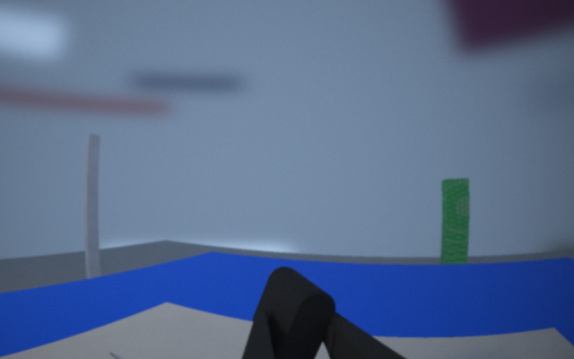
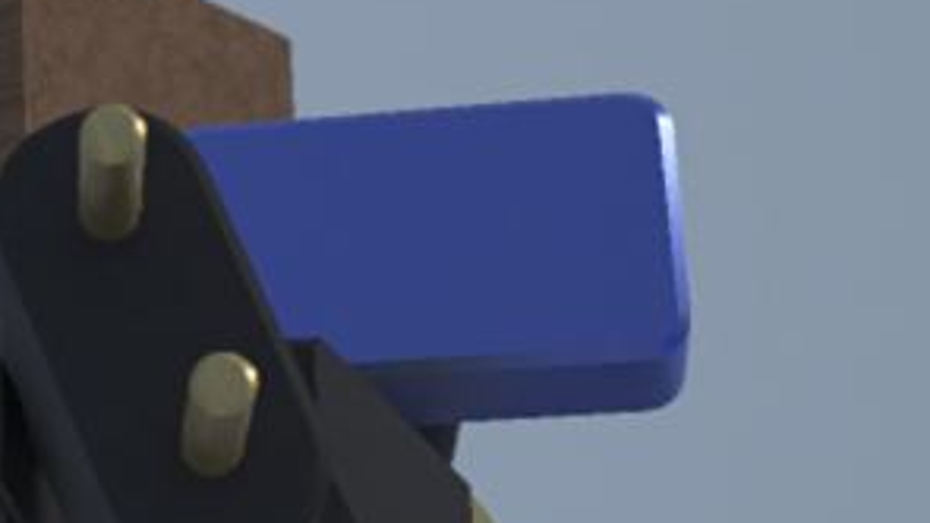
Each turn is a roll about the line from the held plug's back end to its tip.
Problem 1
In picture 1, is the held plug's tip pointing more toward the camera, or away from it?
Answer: away
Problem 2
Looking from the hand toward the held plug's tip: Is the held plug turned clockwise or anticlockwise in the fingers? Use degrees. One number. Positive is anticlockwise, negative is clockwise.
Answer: -20
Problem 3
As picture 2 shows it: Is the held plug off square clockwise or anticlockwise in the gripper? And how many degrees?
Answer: 20° anticlockwise
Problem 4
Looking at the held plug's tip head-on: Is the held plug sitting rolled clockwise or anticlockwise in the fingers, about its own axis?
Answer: anticlockwise
